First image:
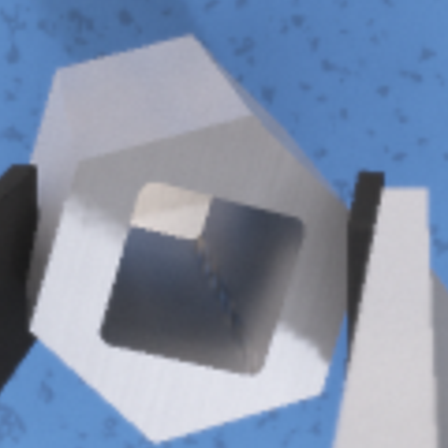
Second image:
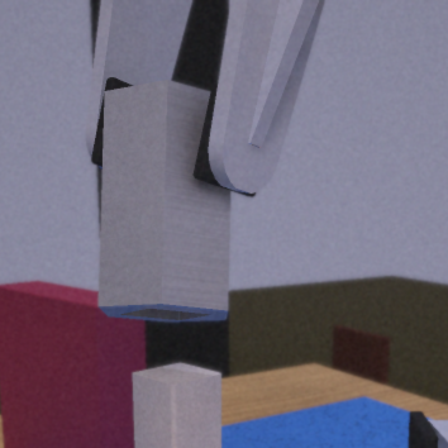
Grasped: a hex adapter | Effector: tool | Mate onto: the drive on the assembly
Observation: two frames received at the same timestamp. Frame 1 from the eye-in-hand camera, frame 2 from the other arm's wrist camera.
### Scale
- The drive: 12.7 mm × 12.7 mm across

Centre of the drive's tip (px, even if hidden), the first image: x=163, y=189
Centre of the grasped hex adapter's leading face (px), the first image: x=153, y=163
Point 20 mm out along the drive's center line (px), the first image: x=146, y=192
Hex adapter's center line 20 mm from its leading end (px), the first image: x=175, y=216
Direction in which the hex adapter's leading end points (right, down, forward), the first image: [-0.22, -0.20, 0.96]
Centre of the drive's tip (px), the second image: x=176, y=373
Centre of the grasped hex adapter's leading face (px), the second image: x=165, y=314
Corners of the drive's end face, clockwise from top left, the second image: x=130, y=372, x=180, y=362, x=223, y=373, x=172, y=385
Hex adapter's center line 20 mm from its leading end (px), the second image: x=168, y=208
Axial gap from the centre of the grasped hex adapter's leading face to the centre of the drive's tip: 11.8 mm
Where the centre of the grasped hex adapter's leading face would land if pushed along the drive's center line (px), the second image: x=166, y=375
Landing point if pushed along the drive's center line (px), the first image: x=163, y=163

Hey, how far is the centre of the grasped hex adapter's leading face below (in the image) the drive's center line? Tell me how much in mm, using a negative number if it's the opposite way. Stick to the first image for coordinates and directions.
-2.7

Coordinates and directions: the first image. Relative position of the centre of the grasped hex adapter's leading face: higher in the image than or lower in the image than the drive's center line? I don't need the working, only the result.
Higher

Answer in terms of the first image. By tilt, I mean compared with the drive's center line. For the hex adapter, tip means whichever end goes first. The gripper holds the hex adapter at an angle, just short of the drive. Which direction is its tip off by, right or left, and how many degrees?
Left, 10.3 degrees

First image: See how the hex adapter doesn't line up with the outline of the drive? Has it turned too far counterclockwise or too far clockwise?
clockwise

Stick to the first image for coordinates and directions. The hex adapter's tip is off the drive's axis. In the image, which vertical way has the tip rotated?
Up

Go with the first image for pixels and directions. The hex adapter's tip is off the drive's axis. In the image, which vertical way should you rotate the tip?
Down
